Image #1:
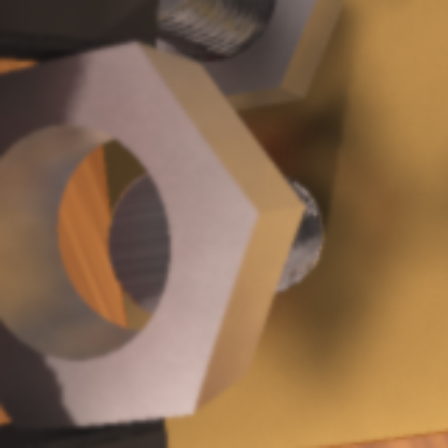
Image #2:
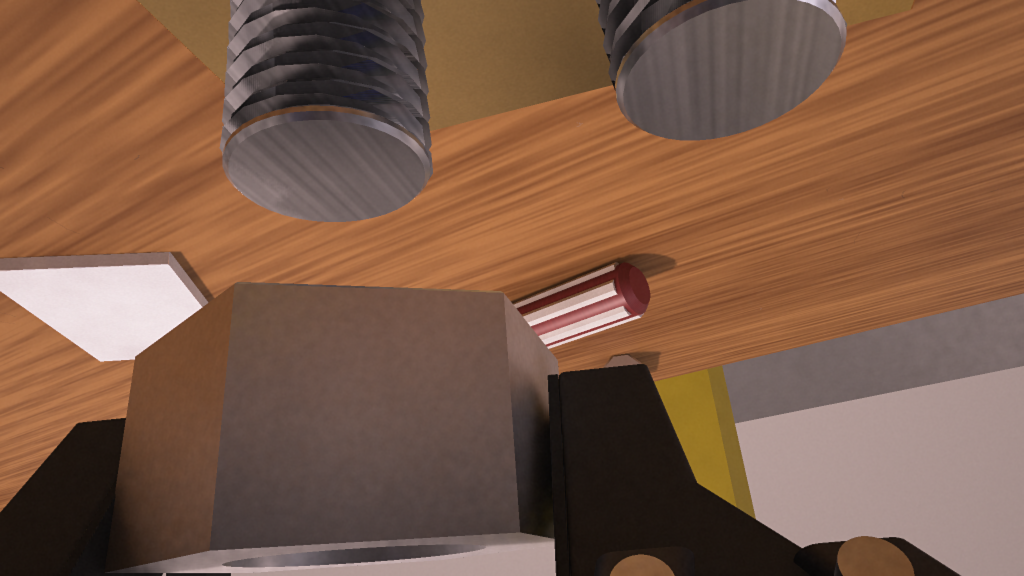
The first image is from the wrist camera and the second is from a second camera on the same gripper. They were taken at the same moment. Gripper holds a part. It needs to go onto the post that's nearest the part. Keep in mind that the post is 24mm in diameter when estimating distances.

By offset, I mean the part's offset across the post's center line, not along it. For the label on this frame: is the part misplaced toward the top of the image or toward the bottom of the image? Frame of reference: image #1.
Top
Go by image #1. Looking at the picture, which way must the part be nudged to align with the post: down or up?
Down
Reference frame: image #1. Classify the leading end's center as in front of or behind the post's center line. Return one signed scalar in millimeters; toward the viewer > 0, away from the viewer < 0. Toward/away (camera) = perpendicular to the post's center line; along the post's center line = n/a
+3.8
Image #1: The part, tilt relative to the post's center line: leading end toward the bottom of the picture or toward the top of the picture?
Up
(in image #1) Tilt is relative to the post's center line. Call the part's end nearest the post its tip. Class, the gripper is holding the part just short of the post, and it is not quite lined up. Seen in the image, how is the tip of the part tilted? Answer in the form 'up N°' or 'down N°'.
up 2°
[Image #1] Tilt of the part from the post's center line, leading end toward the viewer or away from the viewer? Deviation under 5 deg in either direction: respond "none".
none
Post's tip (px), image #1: (173, 243)
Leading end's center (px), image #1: (141, 232)
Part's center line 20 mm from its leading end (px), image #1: (68, 243)
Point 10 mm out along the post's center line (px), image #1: (148, 246)
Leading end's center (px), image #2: (362, 355)
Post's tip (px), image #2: (330, 177)
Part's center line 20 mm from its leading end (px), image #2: (359, 552)
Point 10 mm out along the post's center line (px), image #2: (330, 255)
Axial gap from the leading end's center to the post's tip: 20.8 mm
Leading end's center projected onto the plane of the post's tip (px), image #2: (359, 189)
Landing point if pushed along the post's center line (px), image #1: (195, 228)
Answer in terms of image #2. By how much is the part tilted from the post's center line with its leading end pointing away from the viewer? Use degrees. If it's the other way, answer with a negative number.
0
